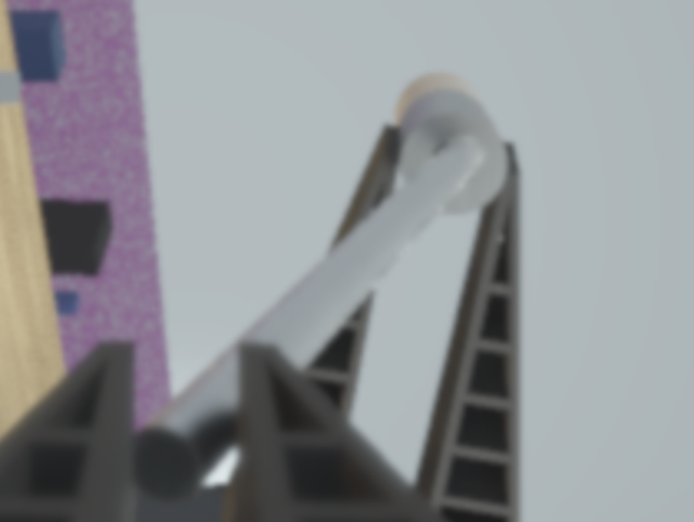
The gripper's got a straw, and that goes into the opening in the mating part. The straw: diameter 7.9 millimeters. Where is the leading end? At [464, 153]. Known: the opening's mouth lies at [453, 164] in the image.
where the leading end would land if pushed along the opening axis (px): [463, 150]
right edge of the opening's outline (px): [476, 164]
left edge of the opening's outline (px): [430, 163]

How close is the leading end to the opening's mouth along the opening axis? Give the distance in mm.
Can't tell exactly when looking along the axis: about 0 to 16 mm. A side view would settle it.

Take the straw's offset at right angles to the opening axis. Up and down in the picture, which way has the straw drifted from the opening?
Up

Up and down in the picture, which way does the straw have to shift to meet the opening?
Down
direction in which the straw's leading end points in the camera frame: [0.37, -0.22, 0.90]

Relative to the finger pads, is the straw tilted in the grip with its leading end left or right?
right

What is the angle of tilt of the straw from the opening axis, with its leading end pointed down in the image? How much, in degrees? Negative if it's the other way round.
1

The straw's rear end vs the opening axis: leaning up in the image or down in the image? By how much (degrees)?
up, 1 deg
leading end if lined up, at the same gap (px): [454, 167]
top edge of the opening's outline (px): [454, 141]

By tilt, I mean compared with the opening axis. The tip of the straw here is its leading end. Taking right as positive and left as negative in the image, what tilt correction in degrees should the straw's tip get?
-13°

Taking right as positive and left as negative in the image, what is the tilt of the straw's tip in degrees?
13°
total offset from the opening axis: 4 mm
